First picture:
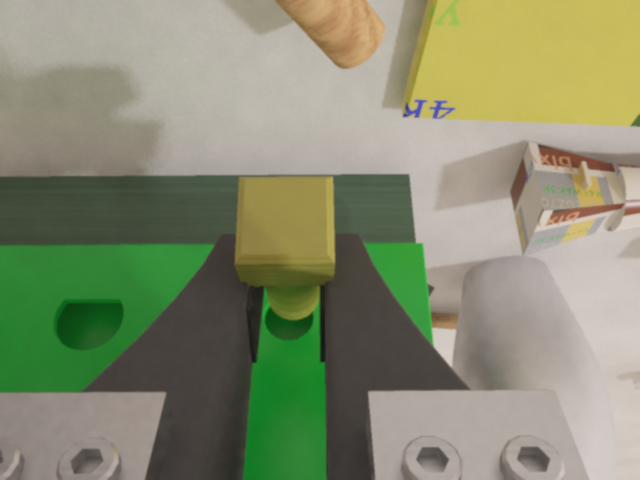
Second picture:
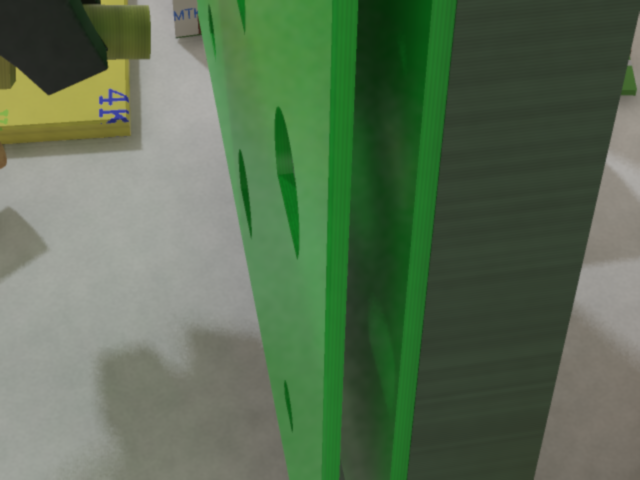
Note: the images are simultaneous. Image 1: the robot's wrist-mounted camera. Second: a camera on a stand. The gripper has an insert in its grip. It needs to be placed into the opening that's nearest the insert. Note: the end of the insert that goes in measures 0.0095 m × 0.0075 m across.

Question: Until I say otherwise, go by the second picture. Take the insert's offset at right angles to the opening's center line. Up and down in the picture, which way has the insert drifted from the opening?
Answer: Up
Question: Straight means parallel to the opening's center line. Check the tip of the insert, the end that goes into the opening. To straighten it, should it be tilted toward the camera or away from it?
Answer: Toward the camera
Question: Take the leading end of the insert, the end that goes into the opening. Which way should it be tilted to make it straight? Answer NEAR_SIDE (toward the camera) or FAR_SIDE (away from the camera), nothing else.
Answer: NEAR_SIDE
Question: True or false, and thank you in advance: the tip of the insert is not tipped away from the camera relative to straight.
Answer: False
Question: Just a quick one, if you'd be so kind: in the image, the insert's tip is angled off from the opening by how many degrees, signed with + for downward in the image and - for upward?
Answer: +5.6°
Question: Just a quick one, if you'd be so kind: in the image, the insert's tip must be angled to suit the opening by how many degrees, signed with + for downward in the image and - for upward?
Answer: -5.6°
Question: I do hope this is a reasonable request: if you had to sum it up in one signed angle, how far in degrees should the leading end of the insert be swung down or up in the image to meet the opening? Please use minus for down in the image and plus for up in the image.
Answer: +5.6°
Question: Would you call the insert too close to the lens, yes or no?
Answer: No
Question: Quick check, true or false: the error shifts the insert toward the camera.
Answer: False
